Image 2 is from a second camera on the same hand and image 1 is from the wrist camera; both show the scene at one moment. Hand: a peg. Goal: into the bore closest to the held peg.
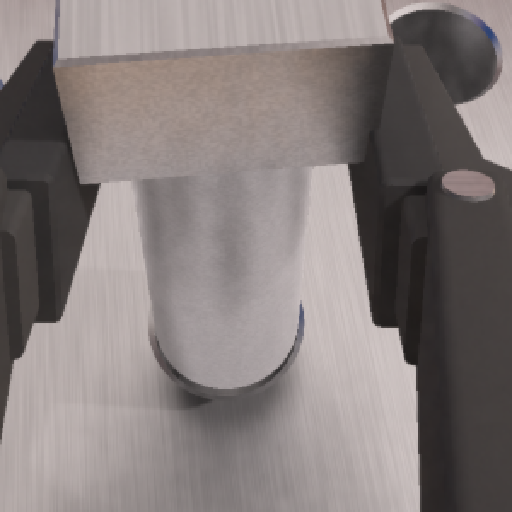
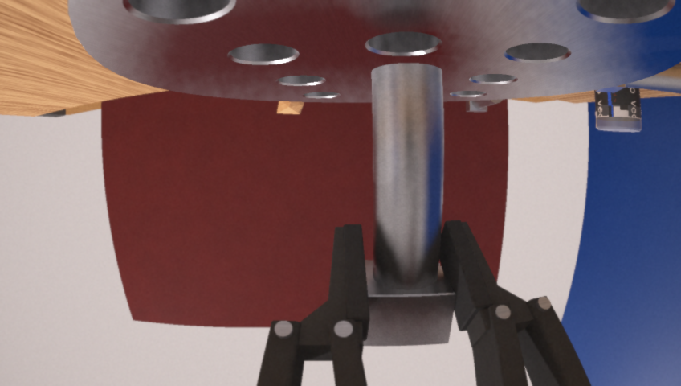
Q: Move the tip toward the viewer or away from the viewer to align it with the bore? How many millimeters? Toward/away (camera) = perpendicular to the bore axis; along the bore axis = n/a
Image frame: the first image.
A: away, 4 mm
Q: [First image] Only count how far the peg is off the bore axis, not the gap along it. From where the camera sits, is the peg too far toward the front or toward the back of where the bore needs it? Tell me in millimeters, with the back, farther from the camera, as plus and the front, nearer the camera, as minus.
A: -4 mm
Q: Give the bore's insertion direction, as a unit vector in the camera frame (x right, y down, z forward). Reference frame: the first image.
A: [0.00, 0.65, 0.76]
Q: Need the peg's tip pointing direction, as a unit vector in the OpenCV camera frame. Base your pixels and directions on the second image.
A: [-0.02, -0.99, -0.14]
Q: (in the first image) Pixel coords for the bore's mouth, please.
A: (226, 320)
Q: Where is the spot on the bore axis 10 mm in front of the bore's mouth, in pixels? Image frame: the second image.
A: (405, 72)
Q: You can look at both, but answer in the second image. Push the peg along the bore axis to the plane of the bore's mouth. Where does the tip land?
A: (405, 41)
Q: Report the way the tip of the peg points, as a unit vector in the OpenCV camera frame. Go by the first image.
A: [-0.01, 0.66, 0.75]
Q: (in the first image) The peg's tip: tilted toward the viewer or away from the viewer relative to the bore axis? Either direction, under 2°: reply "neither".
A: neither
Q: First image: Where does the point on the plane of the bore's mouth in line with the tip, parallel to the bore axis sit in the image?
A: (227, 342)
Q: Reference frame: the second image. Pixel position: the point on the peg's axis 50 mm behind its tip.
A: (407, 220)
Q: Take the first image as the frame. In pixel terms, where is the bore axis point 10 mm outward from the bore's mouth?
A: (225, 296)
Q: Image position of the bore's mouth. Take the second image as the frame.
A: (403, 45)
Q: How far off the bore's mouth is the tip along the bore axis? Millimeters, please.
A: 11 mm
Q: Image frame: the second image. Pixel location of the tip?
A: (406, 71)
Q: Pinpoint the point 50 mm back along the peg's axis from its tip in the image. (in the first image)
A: (221, 154)
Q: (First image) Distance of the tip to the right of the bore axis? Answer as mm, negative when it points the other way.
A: 0
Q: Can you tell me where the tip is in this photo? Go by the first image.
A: (226, 316)
